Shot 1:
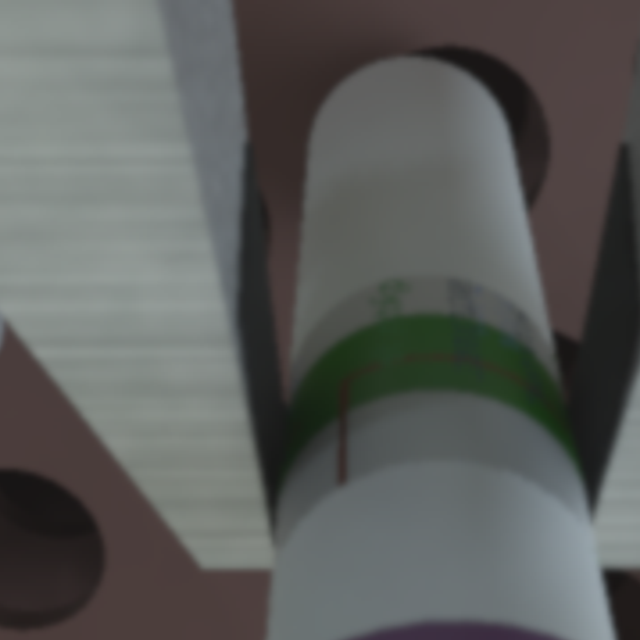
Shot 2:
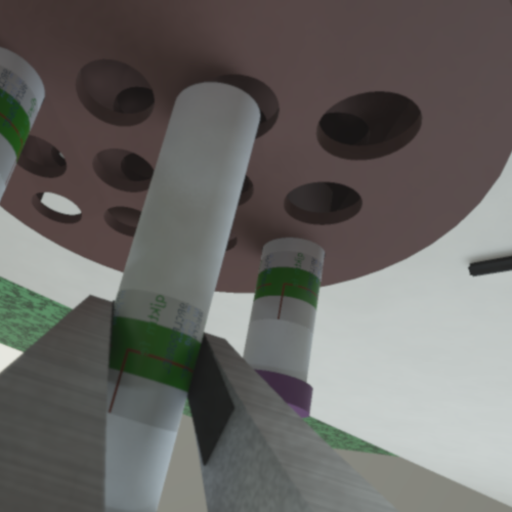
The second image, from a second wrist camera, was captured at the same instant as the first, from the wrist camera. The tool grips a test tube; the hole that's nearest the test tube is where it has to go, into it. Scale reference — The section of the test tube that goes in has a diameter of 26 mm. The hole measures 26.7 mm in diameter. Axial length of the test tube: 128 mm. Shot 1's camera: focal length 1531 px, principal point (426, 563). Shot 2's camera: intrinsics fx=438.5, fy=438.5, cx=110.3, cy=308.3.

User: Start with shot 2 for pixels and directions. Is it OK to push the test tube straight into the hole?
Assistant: Not yet. Tilt the test tube's rear end 8° nearer to the camera, pivoting on its leading end. Move the test tube 5 mm to the right and 1 mm further from the camera. Then push it straight in.
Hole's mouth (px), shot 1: (448, 152)
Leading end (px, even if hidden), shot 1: (409, 155)
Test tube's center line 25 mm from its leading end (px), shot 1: (414, 234)
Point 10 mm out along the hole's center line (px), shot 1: (451, 169)
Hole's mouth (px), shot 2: (233, 111)
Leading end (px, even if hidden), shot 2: (217, 110)
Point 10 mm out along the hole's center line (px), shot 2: (227, 136)
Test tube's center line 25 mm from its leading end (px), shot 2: (196, 183)
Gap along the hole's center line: 2 mm
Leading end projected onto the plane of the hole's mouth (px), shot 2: (218, 105)
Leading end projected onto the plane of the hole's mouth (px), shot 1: (409, 152)
